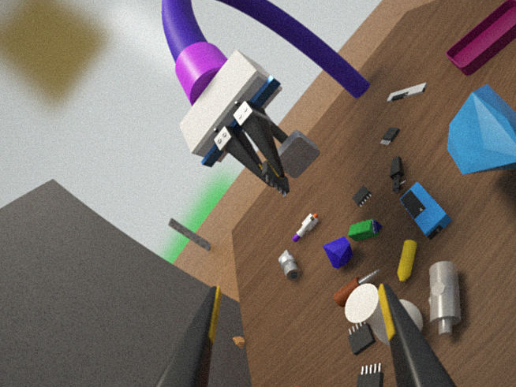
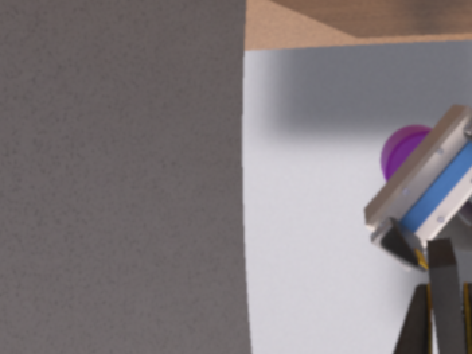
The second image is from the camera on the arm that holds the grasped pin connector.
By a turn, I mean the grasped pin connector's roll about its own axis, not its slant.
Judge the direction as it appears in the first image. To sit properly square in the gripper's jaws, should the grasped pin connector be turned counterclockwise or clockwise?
counterclockwise

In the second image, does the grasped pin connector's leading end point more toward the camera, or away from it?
away
